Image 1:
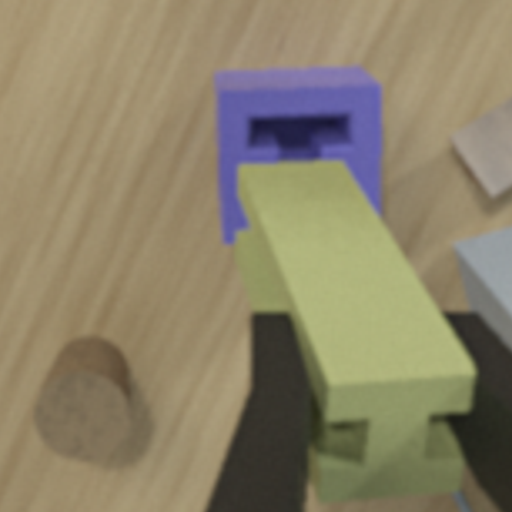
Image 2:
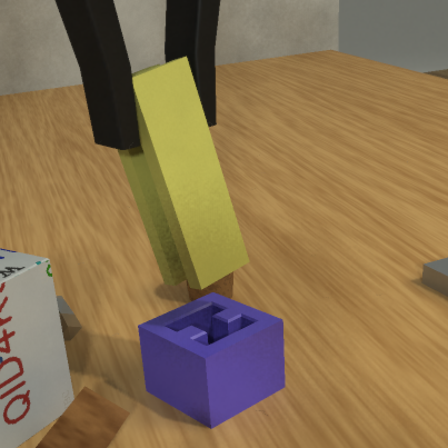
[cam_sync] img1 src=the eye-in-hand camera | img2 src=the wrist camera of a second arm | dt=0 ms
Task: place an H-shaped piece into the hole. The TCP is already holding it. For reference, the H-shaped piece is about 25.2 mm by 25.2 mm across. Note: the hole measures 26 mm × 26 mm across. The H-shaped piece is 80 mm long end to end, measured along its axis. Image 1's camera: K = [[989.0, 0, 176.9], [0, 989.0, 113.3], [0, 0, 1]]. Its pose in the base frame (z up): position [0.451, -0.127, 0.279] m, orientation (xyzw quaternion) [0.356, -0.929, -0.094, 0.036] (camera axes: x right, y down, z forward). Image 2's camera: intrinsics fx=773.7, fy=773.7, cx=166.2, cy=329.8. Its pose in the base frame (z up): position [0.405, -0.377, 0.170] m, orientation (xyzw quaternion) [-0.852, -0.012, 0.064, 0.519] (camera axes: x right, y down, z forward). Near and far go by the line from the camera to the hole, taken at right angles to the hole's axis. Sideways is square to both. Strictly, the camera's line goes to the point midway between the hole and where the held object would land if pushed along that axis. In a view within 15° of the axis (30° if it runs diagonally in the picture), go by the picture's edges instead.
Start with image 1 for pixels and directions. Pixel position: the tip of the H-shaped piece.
(287, 209)
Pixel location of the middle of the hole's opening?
(300, 166)
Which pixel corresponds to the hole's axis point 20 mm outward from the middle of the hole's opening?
(311, 187)
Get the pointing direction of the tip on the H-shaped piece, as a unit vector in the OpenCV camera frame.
[-0.13, -0.40, 0.91]
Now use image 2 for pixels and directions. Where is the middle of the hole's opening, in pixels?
(209, 322)
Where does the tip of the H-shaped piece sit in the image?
(206, 273)
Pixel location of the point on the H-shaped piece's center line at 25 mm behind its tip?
(187, 214)
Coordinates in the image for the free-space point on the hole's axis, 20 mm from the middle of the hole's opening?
(205, 276)
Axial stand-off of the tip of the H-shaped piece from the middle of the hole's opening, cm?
1.80 cm
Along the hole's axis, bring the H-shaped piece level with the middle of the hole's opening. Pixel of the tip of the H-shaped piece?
(209, 313)
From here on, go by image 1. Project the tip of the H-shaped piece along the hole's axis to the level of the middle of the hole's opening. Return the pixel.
(280, 188)
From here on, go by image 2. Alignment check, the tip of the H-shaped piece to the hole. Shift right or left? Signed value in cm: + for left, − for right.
0.04
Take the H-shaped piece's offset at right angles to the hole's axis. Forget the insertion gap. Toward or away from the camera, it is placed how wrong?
Too far away from the camera
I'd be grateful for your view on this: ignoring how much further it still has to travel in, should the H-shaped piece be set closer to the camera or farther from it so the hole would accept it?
closer
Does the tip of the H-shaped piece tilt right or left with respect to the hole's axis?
right
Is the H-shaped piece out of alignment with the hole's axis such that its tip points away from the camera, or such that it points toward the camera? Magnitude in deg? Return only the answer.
5° toward
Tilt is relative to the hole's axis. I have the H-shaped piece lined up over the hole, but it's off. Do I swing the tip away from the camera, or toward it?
Away from the camera.
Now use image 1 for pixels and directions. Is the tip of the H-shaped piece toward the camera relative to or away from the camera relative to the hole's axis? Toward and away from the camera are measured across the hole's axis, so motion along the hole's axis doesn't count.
away
